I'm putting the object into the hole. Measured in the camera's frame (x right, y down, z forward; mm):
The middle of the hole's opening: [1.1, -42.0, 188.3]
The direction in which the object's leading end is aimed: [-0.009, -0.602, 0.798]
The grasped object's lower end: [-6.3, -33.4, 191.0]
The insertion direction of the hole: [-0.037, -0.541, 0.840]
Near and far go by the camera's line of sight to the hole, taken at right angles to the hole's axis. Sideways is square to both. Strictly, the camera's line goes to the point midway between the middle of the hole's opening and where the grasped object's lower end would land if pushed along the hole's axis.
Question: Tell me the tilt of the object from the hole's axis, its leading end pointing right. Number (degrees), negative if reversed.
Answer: 2
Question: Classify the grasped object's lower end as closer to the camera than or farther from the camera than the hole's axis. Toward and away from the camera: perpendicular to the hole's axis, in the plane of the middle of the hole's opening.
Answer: Farther
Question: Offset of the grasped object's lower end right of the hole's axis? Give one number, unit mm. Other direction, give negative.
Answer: -8
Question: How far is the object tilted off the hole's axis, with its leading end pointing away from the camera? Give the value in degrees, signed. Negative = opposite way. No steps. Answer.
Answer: -4
